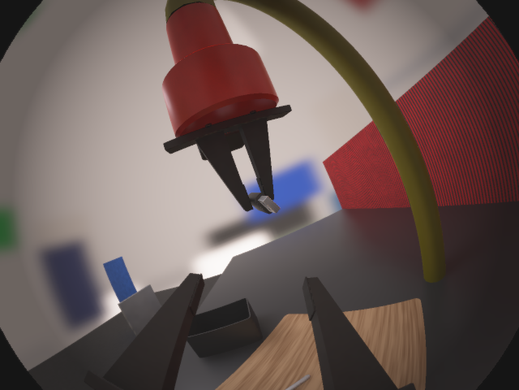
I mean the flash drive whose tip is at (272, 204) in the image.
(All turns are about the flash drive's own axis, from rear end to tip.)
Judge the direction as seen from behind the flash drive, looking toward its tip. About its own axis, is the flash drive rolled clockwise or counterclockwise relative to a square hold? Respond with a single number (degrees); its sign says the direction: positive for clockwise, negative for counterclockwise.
+25.6
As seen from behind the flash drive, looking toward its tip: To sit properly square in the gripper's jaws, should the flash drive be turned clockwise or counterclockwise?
counterclockwise
